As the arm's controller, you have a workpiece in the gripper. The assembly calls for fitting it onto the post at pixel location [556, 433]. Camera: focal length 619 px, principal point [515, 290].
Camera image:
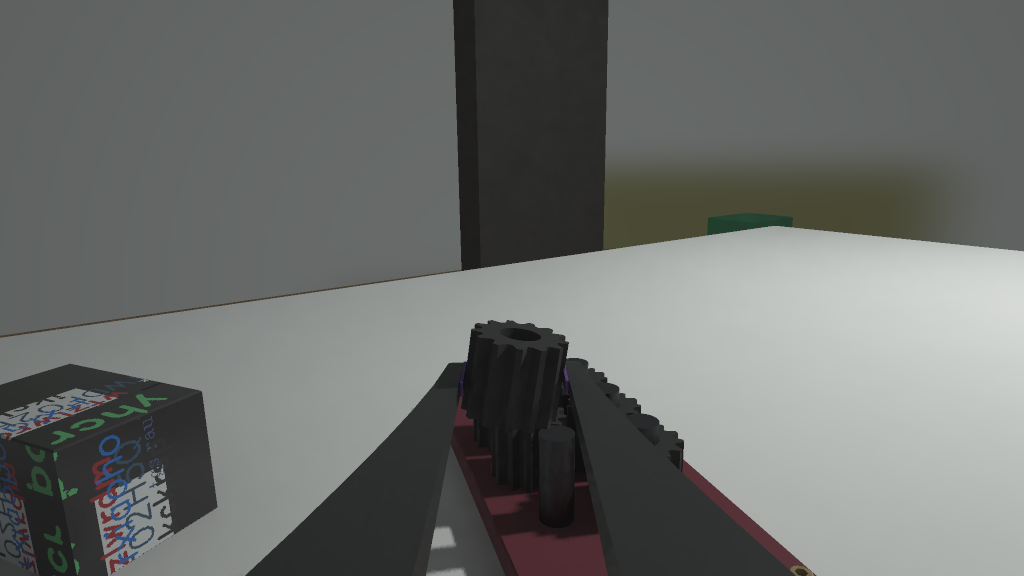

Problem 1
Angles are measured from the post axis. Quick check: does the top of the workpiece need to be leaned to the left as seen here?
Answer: Yes.

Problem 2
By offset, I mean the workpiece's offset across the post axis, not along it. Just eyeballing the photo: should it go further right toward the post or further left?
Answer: It should go further right.

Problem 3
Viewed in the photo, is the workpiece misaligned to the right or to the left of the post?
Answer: Left

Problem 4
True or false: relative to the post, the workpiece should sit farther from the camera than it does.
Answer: True

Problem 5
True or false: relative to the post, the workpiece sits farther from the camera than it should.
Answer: False
